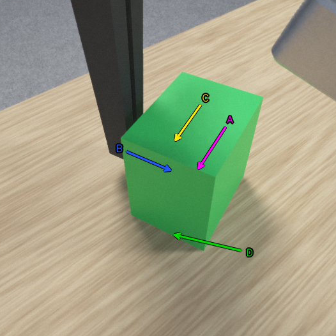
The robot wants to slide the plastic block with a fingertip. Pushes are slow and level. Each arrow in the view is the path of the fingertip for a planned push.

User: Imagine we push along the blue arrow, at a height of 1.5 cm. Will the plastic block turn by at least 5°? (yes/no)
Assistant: no

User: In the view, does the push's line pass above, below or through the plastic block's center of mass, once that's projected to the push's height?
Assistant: Through it

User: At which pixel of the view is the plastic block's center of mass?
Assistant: (192, 160)

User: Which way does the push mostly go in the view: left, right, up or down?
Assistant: right
